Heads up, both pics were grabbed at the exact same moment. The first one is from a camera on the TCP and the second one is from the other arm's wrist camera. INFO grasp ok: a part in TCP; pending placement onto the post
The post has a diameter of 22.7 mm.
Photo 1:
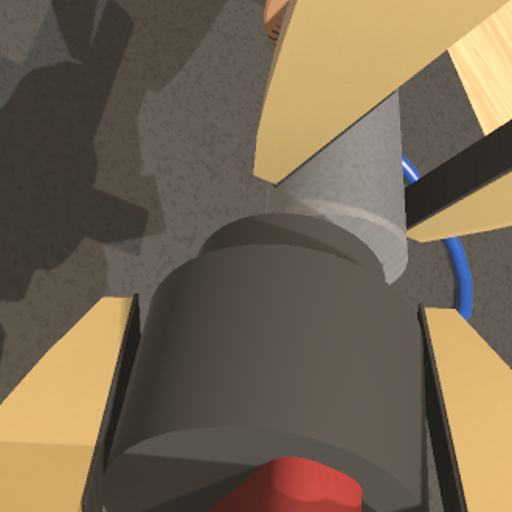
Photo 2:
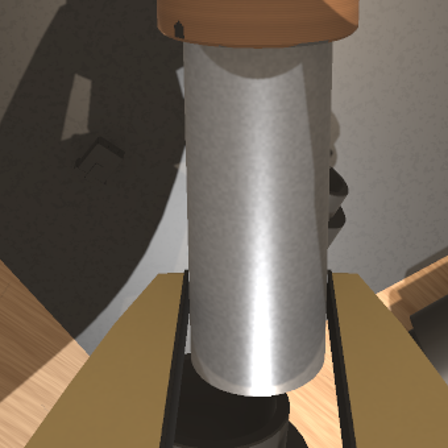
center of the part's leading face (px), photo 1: (289, 278)
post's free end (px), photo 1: (334, 257)
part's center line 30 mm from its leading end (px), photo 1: (267, 476)
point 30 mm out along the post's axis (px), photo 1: (331, 451)
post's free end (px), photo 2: (257, 351)
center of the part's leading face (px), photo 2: (208, 395)
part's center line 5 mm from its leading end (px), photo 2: (206, 422)
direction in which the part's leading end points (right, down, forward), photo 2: [0.10, -0.98, -0.15]
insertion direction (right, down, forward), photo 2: [0.00, -0.97, -0.24]
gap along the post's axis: 8 mm
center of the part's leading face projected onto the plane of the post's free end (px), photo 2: (207, 356)
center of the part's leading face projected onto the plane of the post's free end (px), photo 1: (292, 235)

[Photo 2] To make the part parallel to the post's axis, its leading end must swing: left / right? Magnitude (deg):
left, 6.0 degrees

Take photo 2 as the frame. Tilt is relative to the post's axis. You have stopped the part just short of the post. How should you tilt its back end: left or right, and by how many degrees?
Right, 6.0°

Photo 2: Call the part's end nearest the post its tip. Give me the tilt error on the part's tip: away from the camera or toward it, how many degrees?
Away from the camera, 5.2°

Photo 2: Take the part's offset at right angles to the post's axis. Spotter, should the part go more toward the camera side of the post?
No

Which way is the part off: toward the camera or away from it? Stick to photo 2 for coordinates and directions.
Toward the camera, 1 mm.
